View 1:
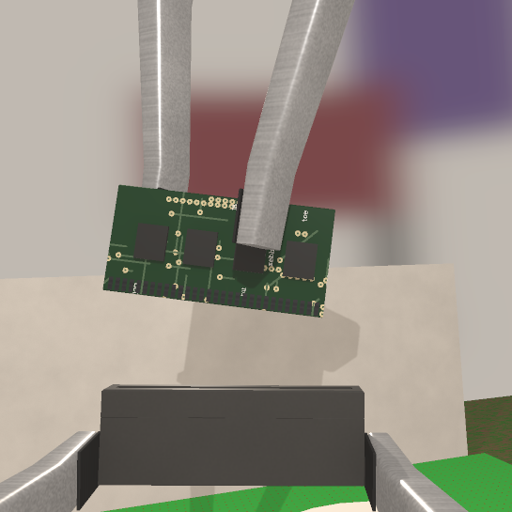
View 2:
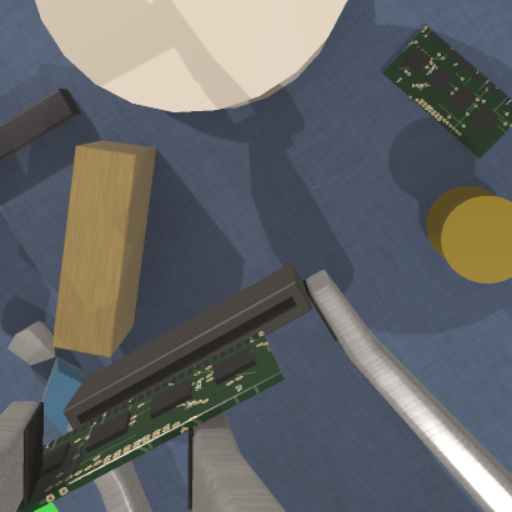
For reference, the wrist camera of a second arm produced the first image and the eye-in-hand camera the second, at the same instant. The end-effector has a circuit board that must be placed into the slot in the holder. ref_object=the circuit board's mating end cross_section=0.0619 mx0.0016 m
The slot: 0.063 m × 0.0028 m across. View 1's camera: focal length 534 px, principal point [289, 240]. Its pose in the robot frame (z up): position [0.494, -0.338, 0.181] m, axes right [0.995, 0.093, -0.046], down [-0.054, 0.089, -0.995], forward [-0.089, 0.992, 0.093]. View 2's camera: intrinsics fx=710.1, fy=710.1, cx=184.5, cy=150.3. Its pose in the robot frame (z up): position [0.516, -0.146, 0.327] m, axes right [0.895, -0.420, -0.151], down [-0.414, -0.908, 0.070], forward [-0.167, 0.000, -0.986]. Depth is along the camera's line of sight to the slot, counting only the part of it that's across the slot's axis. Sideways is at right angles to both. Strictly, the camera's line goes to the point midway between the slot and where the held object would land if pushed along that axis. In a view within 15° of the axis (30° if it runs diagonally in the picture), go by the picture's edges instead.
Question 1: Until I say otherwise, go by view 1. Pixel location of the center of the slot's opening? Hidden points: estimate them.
[234, 387]
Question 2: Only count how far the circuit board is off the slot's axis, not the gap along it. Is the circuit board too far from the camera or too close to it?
Too far from the camera, by 3.8 mm.
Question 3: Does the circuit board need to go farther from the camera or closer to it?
Closer to the camera, by 3.8 mm.
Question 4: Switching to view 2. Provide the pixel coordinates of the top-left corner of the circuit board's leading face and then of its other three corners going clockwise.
[17, 459], [258, 332], [261, 339], [20, 465]
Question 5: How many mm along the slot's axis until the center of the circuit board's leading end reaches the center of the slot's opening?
22.2 mm
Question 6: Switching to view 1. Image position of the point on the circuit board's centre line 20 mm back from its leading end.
[221, 232]
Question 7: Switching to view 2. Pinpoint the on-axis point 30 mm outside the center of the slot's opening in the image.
[169, 410]
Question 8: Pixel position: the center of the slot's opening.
[184, 362]
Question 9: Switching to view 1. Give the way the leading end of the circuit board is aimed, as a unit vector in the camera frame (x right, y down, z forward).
[-0.12, 0.99, -0.09]
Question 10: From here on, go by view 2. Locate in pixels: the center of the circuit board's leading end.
[139, 399]
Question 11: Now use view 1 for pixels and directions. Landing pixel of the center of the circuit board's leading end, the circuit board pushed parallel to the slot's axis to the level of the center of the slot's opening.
[210, 385]
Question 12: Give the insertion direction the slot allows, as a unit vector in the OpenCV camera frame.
[-0.01, 1.00, -0.10]
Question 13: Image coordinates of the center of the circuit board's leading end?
[212, 303]
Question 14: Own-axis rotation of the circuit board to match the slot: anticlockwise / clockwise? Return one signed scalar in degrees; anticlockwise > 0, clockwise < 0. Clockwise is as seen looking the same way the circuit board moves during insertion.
+3
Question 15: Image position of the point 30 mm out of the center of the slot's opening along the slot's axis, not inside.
[236, 275]
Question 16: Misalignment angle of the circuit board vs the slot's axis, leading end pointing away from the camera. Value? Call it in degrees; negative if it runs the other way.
+1
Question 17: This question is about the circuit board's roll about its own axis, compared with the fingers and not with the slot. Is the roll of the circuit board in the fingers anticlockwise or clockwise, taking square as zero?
Anticlockwise
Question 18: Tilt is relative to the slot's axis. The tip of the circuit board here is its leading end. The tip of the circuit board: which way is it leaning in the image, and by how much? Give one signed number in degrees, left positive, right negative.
6°
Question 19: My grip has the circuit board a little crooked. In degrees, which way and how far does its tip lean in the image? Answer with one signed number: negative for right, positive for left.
6°
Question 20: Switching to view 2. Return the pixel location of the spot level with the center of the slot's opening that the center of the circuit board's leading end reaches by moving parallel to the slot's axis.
[154, 364]
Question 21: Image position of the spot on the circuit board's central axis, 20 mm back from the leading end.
[132, 434]
